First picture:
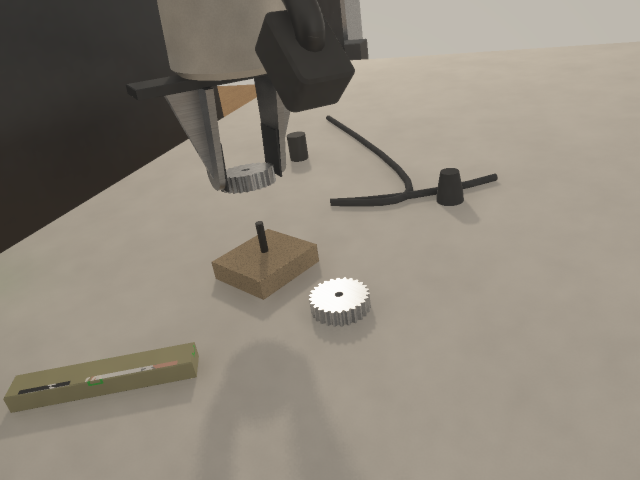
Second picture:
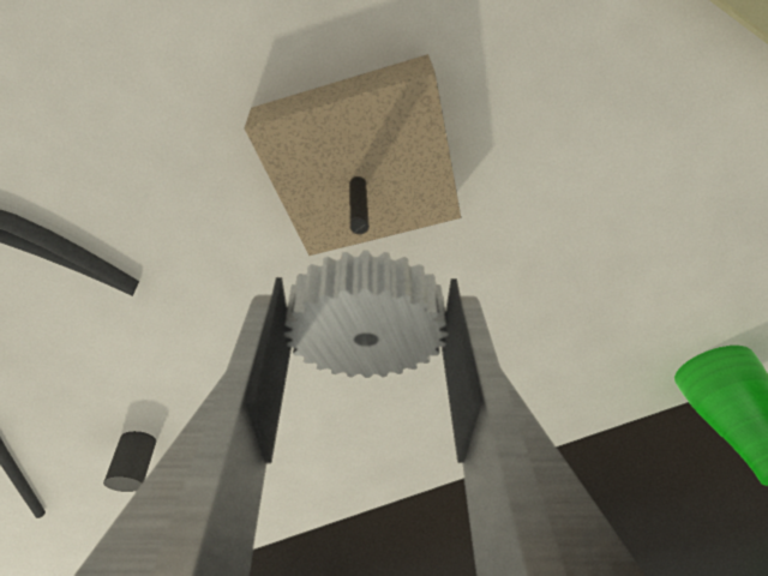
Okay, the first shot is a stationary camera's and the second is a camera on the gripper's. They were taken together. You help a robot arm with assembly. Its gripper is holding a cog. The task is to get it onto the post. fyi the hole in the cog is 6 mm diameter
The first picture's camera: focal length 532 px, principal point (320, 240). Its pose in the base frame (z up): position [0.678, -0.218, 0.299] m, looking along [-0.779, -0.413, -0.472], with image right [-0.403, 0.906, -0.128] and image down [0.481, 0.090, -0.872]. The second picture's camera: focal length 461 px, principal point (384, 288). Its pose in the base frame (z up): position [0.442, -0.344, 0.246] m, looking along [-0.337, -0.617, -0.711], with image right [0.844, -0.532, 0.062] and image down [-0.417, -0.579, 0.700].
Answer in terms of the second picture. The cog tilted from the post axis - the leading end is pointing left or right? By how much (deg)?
3° right
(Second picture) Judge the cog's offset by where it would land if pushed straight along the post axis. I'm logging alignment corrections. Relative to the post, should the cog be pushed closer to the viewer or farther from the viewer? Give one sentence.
It should be pushed closer to the viewer.
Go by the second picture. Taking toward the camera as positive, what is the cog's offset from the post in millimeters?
-2.0 mm
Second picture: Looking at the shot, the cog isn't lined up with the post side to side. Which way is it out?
Right
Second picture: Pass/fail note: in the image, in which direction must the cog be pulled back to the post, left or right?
Left
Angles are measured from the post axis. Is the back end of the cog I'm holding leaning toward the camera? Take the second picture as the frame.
No.
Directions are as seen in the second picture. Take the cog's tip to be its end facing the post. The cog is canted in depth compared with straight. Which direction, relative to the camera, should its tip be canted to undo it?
Away from the camera
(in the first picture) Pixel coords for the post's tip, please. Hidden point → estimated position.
(258, 222)
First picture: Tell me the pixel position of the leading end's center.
(248, 185)
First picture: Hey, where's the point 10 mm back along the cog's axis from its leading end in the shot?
(245, 170)
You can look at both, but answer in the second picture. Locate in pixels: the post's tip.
(359, 226)
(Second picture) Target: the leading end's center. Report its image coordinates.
(366, 303)
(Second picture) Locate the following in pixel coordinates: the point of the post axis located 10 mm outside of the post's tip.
(360, 249)
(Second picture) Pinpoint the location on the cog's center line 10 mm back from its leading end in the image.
(366, 337)
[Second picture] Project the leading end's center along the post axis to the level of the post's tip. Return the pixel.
(363, 232)
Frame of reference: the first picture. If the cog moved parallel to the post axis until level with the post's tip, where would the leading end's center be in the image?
(256, 222)
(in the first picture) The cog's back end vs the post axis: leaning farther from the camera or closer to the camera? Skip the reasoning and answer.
farther
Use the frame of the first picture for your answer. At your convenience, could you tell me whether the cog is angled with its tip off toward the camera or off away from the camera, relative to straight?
Toward
